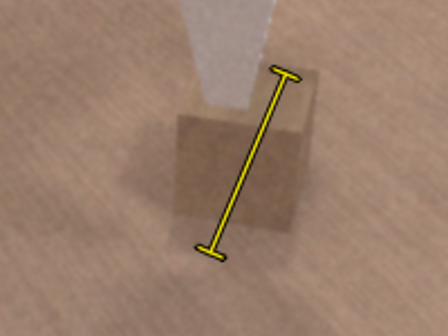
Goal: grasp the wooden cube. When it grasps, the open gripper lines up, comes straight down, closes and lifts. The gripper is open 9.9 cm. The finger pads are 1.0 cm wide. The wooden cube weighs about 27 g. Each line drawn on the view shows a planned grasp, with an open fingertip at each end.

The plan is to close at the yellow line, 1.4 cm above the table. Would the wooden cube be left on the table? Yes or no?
No
